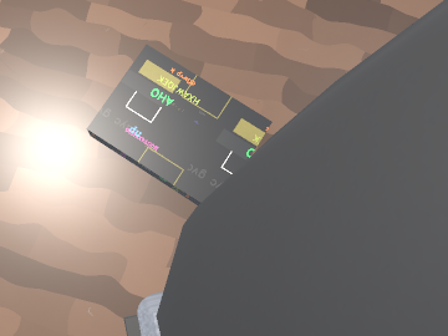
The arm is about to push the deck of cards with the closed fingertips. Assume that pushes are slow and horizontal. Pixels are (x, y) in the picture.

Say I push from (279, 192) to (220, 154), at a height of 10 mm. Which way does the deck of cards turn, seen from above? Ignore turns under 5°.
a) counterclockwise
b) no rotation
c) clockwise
b
